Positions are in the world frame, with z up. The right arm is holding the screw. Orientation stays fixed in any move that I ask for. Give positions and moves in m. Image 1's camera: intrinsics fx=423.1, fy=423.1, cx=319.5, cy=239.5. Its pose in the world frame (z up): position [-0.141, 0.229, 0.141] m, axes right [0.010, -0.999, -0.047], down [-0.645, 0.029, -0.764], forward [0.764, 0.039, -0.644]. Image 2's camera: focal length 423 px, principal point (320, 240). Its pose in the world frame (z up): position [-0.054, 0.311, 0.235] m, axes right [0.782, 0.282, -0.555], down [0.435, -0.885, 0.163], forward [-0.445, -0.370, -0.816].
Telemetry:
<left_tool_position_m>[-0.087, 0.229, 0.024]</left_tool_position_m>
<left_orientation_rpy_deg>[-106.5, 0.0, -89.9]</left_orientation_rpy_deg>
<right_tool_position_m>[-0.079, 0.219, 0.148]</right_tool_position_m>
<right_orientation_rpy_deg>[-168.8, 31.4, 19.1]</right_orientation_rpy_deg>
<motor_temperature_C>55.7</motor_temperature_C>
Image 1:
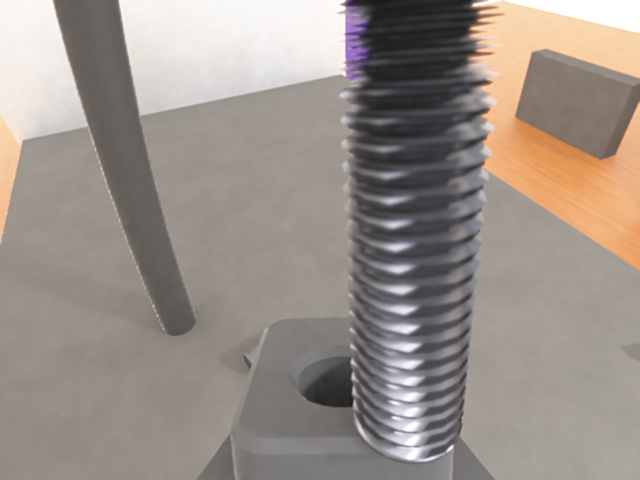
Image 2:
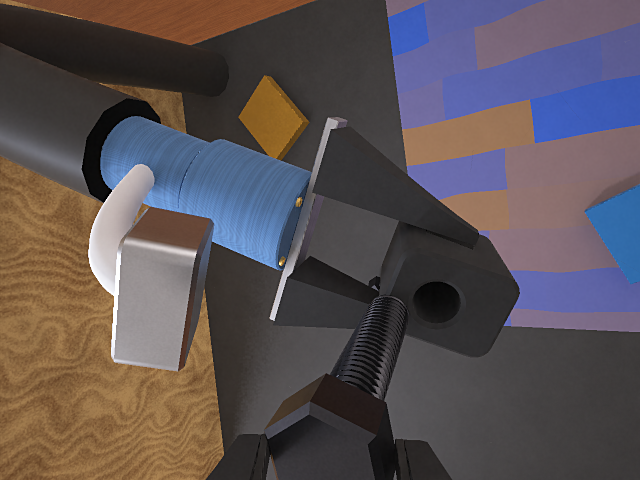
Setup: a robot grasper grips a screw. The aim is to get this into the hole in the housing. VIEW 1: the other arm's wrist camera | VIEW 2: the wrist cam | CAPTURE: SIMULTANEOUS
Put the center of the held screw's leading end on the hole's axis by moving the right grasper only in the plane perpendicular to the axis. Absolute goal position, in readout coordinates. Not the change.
[-0.062, 0.231, 0.140]
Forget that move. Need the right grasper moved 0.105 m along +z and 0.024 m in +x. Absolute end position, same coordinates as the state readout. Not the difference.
[-0.055, 0.219, 0.253]
